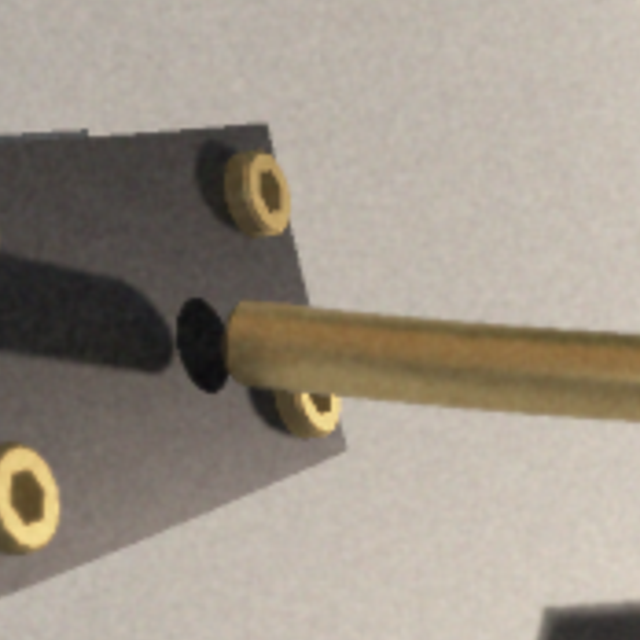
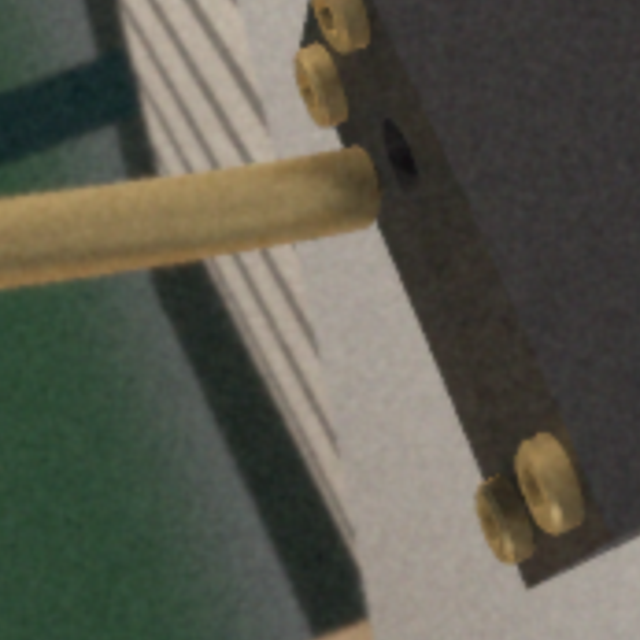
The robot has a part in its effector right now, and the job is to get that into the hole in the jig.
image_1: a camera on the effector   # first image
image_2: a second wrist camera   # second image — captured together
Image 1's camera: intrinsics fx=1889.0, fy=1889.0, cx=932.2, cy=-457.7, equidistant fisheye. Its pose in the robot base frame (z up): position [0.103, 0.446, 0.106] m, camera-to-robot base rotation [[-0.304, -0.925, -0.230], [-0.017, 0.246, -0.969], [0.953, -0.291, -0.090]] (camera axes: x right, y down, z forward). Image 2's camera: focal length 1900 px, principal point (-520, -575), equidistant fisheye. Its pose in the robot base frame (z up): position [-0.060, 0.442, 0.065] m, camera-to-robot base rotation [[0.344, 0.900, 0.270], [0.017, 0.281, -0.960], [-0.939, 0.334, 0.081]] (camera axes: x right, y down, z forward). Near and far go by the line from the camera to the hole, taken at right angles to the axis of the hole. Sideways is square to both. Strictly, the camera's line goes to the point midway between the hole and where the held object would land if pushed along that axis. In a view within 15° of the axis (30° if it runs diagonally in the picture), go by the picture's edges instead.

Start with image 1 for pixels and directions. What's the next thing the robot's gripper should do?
Tilt the part's rear end 15° toward the top of the picture and 10° toward the viewer, pivoting on its leading end. Shift the part 0.6 mm away from the viewer. Then slide it straight in.
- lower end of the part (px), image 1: (235, 341)
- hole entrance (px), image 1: (203, 345)
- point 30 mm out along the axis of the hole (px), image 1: (588, 275)
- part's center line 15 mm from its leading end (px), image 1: (441, 363)
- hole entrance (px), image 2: (402, 162)
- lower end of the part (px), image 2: (367, 187)
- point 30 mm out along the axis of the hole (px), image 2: (8, 318)
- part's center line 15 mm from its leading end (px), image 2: (172, 219)
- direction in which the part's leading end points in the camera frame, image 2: [1.00, -0.04, 0.01]
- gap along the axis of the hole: 3.1 mm
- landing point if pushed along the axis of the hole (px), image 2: (406, 170)
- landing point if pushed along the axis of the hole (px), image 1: (199, 346)
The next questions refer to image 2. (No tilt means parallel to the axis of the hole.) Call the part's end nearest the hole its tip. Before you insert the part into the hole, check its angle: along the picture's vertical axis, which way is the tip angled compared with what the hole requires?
Down
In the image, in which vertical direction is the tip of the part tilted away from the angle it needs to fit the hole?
Down
